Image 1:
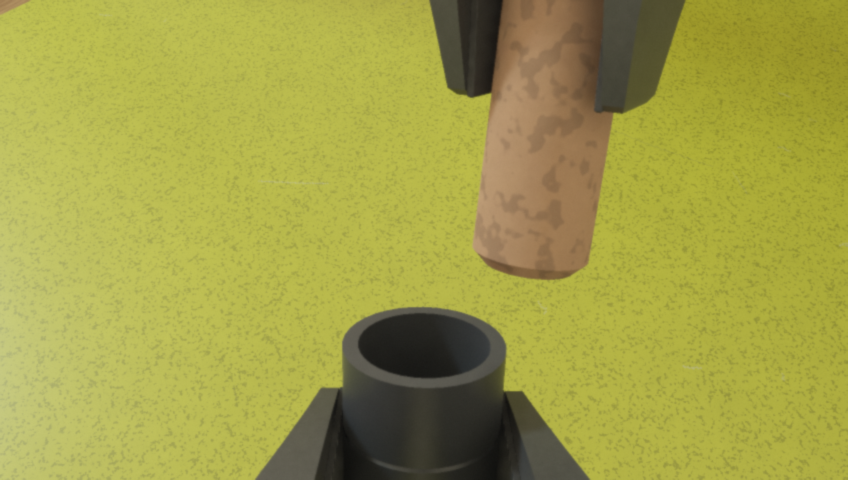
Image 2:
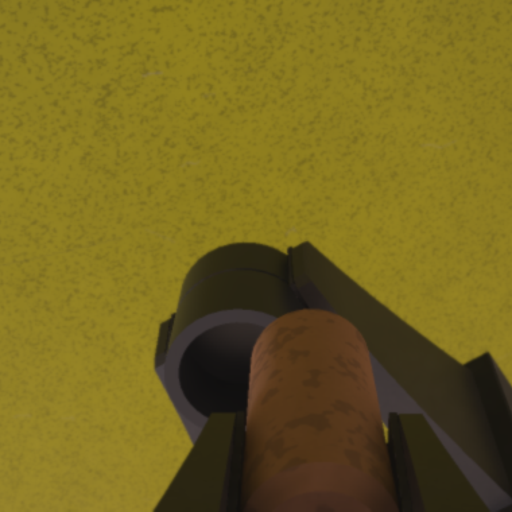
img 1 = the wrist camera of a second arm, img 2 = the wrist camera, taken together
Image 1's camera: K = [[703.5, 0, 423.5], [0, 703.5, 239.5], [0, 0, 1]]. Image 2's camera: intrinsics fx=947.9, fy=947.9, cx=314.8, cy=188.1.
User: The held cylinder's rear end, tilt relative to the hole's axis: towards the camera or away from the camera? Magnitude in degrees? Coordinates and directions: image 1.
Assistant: 6° away
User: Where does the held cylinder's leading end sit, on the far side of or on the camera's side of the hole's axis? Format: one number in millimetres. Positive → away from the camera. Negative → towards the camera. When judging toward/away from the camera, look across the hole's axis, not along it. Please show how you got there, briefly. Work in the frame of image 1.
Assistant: Image 1: leading end at (528, 265), hole at (424, 342)
Image 2: leading end at (310, 357), hole at (240, 375)
Let g be the gap along the axis, d the offset away from image 1's camera, and s the offset to the right in image 1
s ≈ 14.3 mm
In image 1 it looks 11.6 mm out along the axis: 0.88 g + 0.48 d - 0.04 s = 11.6
In image 2 it looks -3.2 mm out along the axis: 0.56 g - 0.7 d - 0.44 s = -3.2
Solving: g = 11.3 mm, d = 4.6 mm
=> +4.6
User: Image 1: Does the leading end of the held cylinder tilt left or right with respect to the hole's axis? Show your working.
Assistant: Leading end at (528, 265)
30 mm back along its center line: (559, 52)
If it were straight, that would be at (547, 52)
The difference has a component of 14.3 px right
At about 7.65 px/mm, that's 14.3 / 7.65 = 1.9 mm
Its rear end leans asin(1.9 / 30) = 4° that way, so its leading end points left
=> left
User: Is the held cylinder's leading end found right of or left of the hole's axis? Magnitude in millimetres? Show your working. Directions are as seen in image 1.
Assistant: Leading end at (528, 265), hole at (424, 342)
Gap along the axis ≈ 11.3 mm
Pushed straight in, it lands at (521, 334)
Its miss has a component of 96.8 px right
Scale that way ≈ 6.77 px/mm
Offset = 96.8 / 6.77 = 14.3 mm
=> 14.3 mm right
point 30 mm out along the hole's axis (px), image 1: (431, 140)
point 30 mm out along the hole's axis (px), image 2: (228, 508)
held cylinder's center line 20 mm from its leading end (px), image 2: (314, 429)
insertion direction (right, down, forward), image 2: [-0.02, -0.39, 0.92]
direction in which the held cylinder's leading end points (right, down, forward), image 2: [-0.03, -0.27, 0.96]
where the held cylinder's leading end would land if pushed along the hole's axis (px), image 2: (308, 317)
